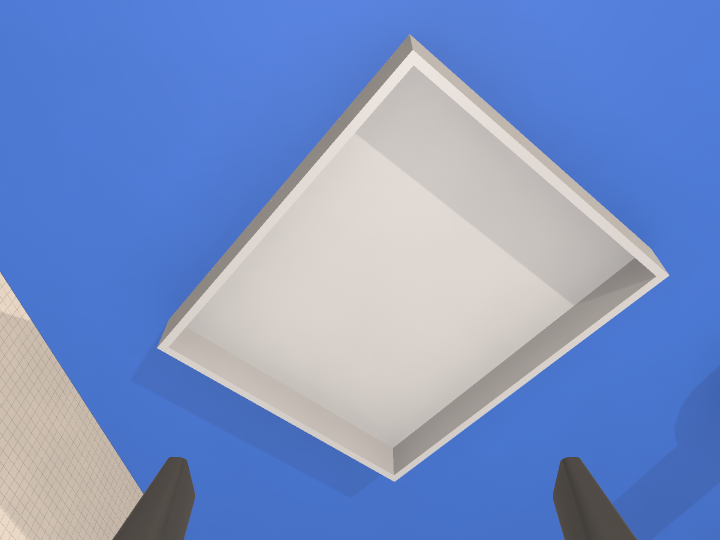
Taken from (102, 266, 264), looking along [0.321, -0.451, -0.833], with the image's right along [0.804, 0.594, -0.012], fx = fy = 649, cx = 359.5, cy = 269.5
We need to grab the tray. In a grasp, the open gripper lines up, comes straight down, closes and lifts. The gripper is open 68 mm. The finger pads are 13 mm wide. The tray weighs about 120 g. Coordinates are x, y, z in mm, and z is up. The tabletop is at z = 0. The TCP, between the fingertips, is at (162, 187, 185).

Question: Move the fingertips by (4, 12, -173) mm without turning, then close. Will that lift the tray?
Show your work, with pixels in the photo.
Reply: Open fingertips: (310, 113) and (480, 112)
Their height above the table: 12 mm
Way in: a finger hits the tray at (490, 118).
Answer: No.

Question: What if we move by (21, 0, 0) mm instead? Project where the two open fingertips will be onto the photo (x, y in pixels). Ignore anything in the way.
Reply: (284, 519) and (632, 519)

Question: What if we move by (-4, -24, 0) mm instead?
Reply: (116, 532) and (454, 532)
